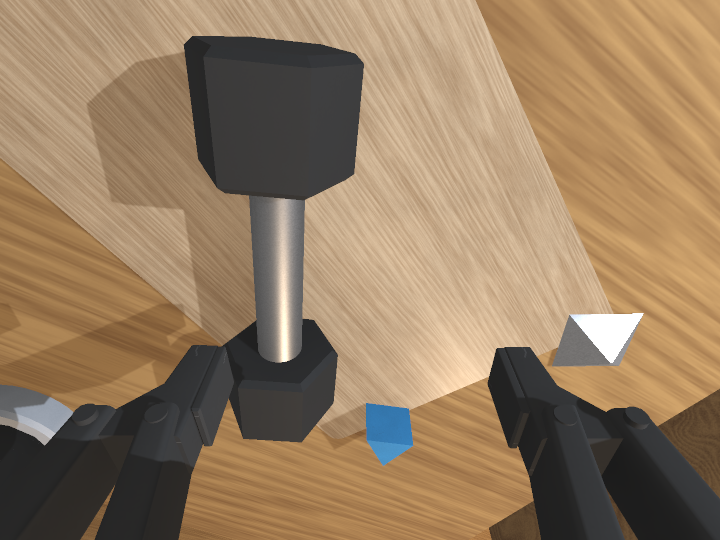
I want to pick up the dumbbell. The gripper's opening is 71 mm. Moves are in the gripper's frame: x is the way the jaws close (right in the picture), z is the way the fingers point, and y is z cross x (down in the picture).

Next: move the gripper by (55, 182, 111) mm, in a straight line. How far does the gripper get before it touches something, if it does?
About 185 mm

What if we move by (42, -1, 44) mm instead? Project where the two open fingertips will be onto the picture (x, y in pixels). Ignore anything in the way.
(380, 272) and (575, 273)

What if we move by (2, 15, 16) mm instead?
(259, 361) and (476, 362)
